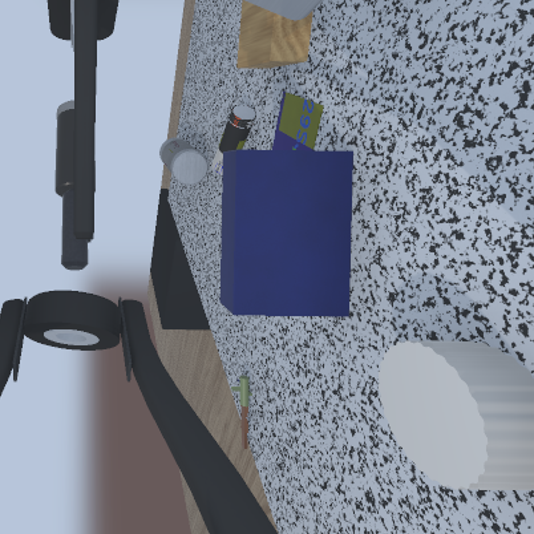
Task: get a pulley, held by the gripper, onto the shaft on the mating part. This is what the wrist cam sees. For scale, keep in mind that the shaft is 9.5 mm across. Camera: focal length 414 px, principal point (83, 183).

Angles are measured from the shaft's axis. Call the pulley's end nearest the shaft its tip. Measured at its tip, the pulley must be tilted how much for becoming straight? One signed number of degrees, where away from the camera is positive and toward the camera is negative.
-10.4°
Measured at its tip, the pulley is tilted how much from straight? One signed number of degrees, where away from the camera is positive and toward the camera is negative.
+10.4°
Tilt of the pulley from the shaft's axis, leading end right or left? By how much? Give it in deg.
5.5° right
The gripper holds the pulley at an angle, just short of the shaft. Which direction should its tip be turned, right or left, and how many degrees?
Left, 5.5 degrees
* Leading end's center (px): (74, 306)
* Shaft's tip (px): (74, 268)
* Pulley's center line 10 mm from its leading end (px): (71, 337)
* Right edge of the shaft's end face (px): (84, 268)
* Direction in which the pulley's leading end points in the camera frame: [0.09, -0.81, 0.58]
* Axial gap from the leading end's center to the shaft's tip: 0.0134 m
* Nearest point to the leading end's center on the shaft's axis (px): (74, 307)
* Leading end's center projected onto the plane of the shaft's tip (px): (74, 267)
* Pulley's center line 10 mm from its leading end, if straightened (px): (74, 338)
